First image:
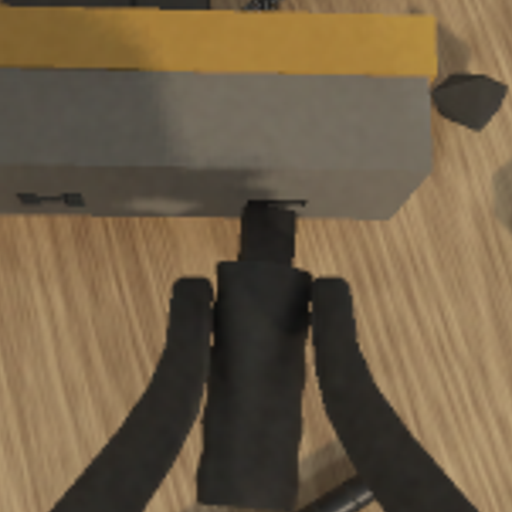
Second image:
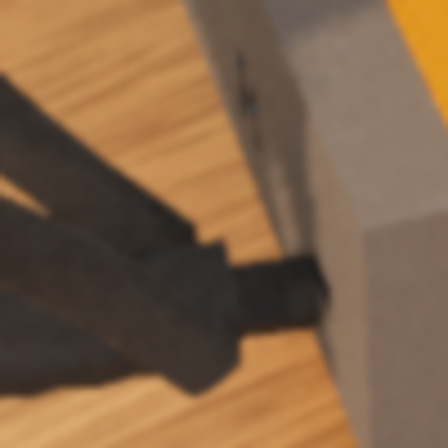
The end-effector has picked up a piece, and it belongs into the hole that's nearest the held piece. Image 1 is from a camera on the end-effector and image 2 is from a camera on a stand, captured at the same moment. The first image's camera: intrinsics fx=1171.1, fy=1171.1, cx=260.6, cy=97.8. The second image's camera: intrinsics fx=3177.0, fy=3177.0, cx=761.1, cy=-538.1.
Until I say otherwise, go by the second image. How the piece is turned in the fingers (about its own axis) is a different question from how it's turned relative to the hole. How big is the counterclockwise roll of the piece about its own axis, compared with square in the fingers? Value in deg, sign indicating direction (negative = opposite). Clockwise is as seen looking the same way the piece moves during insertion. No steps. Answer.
-22.2

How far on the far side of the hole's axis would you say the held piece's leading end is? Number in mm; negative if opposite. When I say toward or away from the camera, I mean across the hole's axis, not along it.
+2.2

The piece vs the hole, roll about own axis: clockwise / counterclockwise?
clockwise

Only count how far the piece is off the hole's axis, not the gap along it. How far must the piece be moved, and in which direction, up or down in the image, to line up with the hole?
1.1 mm up

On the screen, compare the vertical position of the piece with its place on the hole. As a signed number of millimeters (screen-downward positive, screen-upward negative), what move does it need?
-1.1 mm

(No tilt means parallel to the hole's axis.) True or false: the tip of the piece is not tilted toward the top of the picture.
True

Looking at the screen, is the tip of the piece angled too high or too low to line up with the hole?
Too low

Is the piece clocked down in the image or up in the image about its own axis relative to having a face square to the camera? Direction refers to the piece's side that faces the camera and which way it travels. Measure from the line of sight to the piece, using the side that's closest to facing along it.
up

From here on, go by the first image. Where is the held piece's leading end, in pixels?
(269, 209)

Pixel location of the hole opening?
(276, 202)

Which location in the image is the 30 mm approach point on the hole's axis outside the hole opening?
(276, 394)

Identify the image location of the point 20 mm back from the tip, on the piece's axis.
(259, 332)

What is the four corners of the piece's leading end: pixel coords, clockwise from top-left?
(243, 206), (251, 202), (296, 211), (288, 215)

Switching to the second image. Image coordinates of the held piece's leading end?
(315, 290)

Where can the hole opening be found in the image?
(321, 279)

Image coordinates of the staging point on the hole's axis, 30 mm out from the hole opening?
(70, 340)

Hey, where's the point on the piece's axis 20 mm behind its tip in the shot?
(147, 314)

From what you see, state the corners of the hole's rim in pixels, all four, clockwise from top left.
(310, 239), (331, 290), (332, 320), (311, 268)

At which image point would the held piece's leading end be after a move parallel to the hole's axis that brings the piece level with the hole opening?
(320, 289)

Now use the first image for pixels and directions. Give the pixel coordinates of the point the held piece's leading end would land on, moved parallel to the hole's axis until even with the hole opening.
(269, 205)
